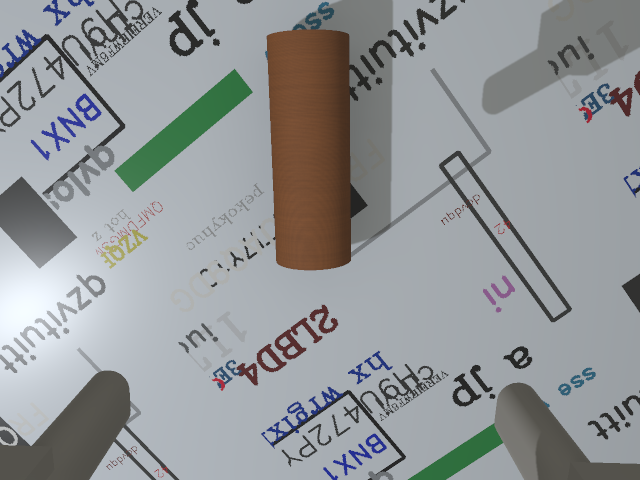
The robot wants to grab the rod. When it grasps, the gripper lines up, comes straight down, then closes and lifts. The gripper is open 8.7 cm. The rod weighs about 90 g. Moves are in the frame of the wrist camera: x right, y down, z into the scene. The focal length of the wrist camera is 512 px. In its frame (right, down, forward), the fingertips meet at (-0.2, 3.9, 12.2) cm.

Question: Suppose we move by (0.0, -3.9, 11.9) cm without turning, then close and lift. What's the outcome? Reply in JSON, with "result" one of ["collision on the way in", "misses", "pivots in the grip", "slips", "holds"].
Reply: {"result": "holds"}
